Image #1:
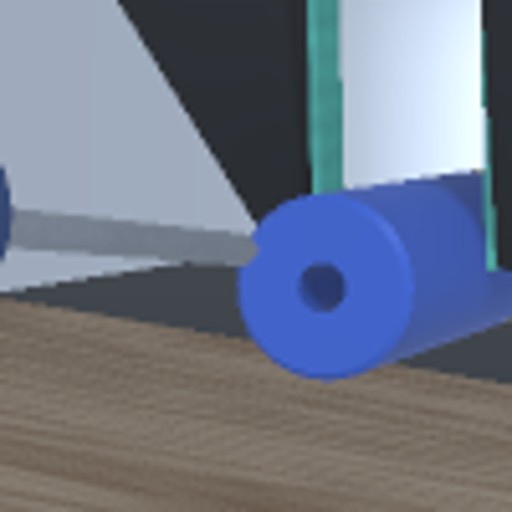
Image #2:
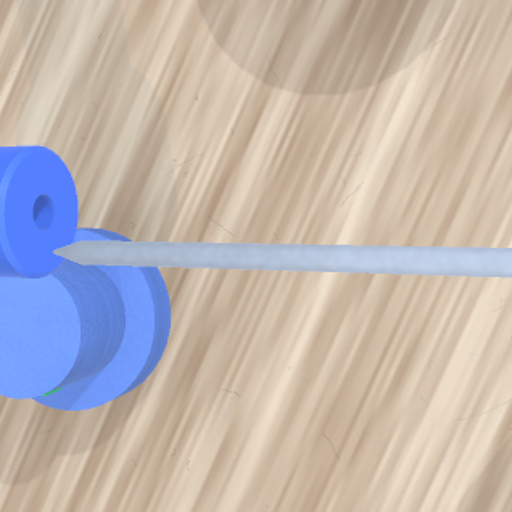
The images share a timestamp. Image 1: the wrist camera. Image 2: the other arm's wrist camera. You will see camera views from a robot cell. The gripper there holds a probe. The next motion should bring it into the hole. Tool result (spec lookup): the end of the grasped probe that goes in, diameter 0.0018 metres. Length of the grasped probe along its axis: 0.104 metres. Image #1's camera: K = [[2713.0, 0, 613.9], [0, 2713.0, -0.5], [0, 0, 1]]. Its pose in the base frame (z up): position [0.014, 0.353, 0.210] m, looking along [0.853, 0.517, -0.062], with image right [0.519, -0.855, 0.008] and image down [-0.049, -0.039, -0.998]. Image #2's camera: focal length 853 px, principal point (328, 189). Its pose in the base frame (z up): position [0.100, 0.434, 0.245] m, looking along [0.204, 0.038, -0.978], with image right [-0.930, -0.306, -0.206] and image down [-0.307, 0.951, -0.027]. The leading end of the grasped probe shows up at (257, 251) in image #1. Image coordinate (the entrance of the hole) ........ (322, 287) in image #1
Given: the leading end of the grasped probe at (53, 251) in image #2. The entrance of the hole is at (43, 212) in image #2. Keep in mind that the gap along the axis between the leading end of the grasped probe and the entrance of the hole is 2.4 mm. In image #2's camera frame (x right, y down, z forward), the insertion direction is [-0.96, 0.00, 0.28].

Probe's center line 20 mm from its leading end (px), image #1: (113, 237)
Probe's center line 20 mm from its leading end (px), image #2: (293, 257)
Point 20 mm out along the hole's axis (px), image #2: (282, 214)
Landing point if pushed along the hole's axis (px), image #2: (26, 251)
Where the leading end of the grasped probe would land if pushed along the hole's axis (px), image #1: (272, 248)
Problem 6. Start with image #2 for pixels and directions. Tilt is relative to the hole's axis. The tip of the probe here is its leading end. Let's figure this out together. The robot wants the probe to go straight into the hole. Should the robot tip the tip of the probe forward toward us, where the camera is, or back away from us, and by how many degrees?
Forward toward us, 6.0 degrees.
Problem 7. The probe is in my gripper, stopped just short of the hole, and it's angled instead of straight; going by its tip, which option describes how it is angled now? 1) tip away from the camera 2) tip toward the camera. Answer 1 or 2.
1
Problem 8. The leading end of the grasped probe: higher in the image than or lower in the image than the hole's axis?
Lower
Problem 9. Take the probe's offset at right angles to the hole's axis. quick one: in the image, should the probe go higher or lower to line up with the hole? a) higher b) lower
a
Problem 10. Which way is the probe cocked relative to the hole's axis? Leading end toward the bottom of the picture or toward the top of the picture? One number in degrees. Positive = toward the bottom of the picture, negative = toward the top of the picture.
0.1
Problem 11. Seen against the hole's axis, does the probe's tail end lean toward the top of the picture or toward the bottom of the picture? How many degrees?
0.1° up
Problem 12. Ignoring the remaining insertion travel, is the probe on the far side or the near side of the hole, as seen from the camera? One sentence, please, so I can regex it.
It is on the near side.
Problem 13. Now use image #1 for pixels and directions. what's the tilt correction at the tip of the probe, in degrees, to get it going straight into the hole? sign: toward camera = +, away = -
+1.8°
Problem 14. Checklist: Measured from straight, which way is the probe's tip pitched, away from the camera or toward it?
The tip is pitched 1.8° away from the camera.
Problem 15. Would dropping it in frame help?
Yes
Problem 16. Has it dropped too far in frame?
No
